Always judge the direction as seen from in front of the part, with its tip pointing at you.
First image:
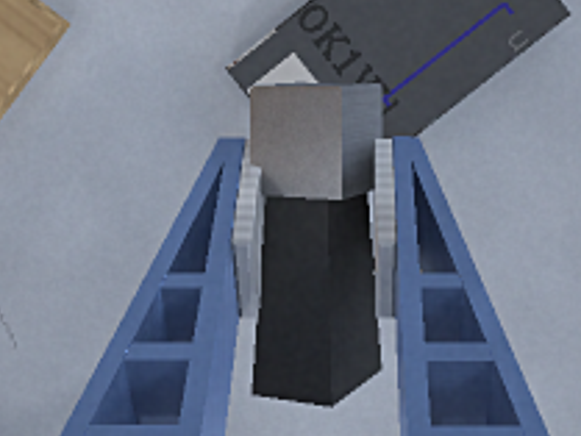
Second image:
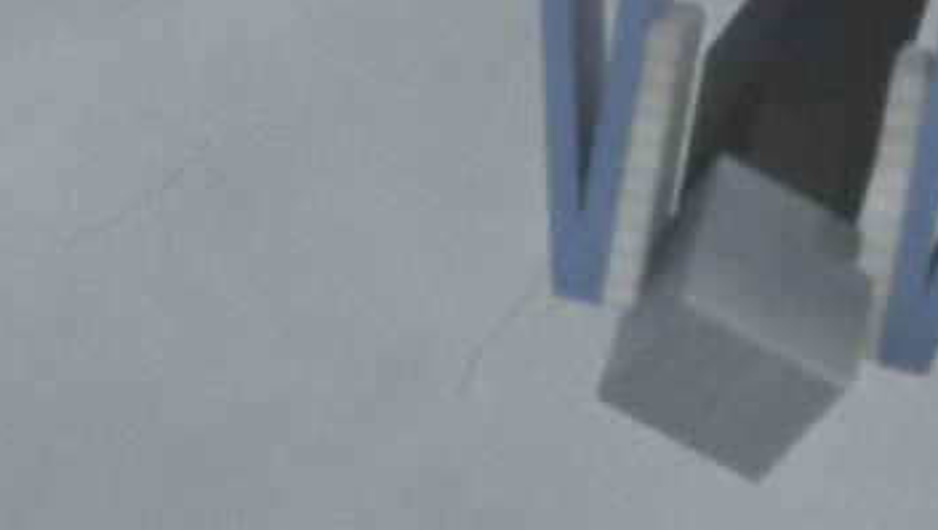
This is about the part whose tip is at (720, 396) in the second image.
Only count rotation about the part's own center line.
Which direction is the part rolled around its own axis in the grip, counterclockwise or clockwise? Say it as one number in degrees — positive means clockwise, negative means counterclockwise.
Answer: +24
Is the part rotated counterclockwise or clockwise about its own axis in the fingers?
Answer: Clockwise
